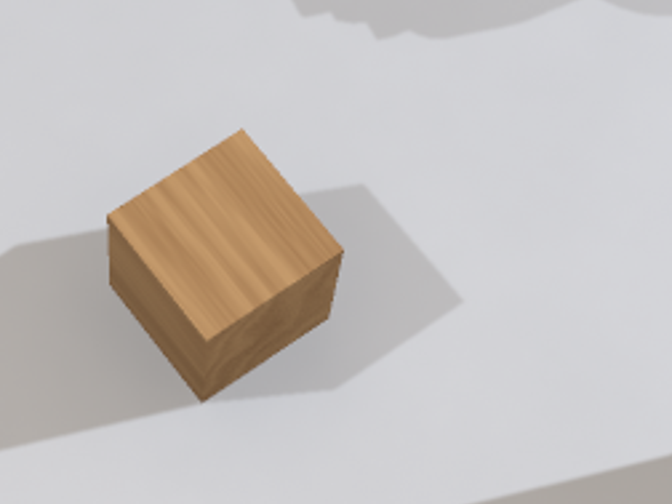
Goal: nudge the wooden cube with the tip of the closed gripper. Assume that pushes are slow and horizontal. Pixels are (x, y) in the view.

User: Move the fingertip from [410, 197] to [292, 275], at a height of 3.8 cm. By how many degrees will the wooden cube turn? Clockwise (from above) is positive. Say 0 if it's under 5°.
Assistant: 34
